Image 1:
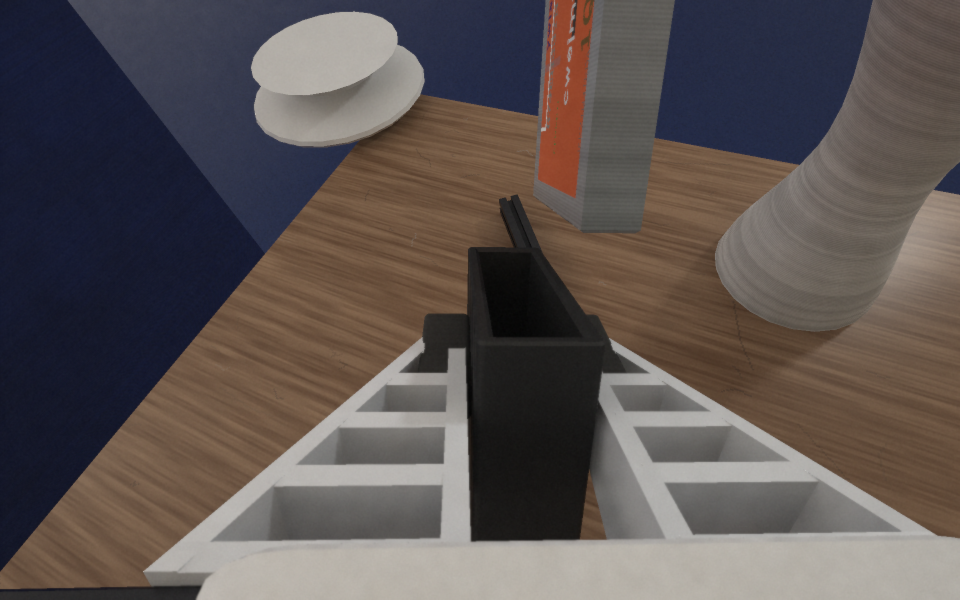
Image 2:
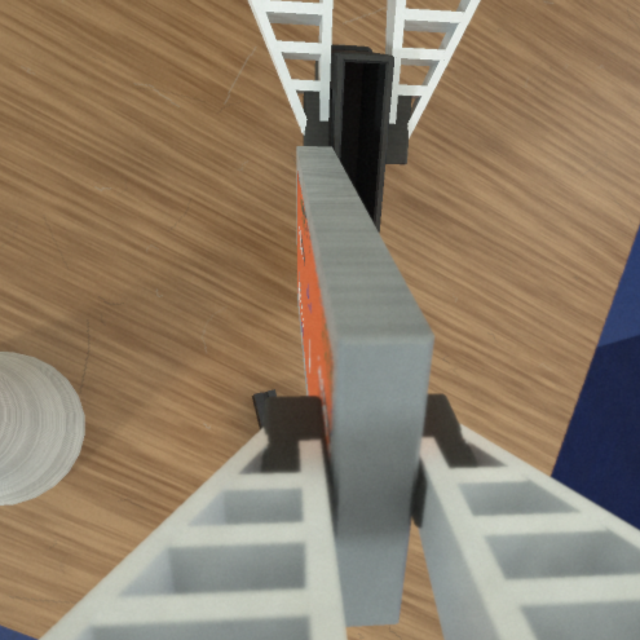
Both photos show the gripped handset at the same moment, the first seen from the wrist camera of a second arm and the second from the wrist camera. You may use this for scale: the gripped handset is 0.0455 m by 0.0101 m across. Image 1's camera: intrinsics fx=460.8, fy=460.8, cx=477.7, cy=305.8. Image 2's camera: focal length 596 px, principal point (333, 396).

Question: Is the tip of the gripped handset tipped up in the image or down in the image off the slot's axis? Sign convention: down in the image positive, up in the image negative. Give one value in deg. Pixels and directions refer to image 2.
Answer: 0.0
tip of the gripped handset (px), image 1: (575, 212)
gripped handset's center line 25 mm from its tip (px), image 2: (318, 250)
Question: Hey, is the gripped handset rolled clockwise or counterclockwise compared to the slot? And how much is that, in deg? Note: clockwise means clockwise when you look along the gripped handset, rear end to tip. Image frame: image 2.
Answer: 1.2° counterclockwise
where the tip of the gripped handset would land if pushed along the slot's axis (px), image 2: (311, 218)
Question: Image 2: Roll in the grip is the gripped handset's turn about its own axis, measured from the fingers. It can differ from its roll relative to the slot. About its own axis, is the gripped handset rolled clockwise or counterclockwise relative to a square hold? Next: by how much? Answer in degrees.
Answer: 0.0°
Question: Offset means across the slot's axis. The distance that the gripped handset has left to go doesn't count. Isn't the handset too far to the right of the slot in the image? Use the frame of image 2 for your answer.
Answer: No
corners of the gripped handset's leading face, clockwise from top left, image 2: (298, 148), (329, 148), (326, 294), (299, 294)
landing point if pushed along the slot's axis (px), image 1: (571, 253)
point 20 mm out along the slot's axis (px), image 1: (524, 161)
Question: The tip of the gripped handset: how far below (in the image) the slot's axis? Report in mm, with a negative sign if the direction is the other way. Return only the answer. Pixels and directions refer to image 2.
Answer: 19.6
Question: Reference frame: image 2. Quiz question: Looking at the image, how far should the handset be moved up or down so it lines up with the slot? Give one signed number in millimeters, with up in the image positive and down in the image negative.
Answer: +19.6 mm
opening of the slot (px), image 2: (360, 151)
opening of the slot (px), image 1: (517, 280)
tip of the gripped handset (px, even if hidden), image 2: (313, 225)
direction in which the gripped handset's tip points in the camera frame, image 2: [-0.09, -0.51, 0.85]
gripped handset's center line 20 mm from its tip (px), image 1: (585, 109)
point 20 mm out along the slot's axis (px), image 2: (369, 163)
